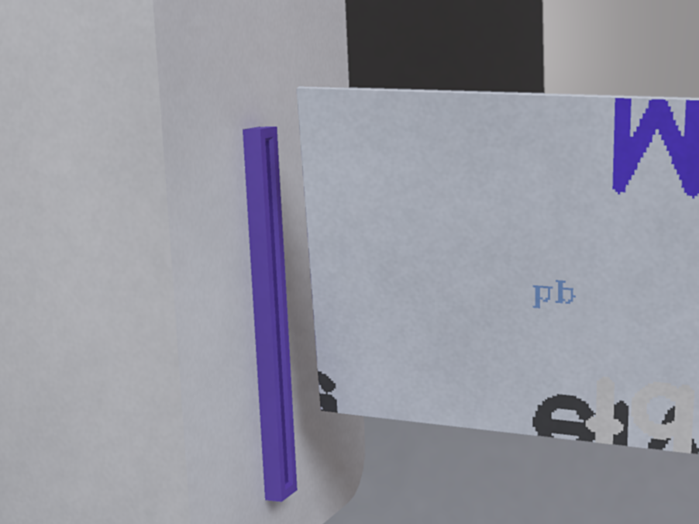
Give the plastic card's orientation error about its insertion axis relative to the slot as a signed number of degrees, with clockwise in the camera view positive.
-13°
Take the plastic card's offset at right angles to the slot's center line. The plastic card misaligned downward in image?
No
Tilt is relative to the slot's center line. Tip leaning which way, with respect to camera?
Toward the camera.
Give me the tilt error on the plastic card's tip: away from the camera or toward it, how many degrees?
Toward the camera, 5°
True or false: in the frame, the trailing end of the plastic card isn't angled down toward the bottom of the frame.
False
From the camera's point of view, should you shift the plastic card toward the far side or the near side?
The far side
